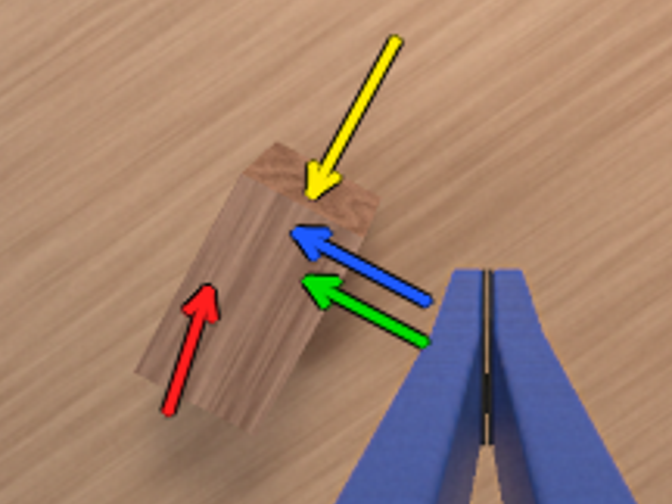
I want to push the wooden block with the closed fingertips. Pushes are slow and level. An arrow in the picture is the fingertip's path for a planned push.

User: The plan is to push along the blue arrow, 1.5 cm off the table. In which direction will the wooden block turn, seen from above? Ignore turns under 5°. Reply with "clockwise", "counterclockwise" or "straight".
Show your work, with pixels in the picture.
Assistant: The push goes from [426, 301] to [298, 232].
In the picture, it goes mostly left.
The center of mass is at [267, 278]. Projected to the push's height, it's at [270, 273].
The push's line passes above the center of mass.
Pushing left, above the center of mass, turns it counterclockwise.
Answer: counterclockwise
